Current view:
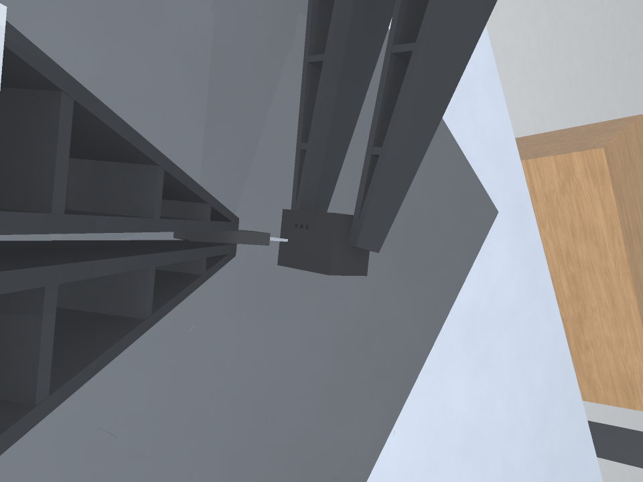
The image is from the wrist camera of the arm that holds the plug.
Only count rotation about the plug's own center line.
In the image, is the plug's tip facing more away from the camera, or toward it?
Away
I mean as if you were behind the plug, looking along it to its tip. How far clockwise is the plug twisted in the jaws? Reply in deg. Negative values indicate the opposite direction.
0
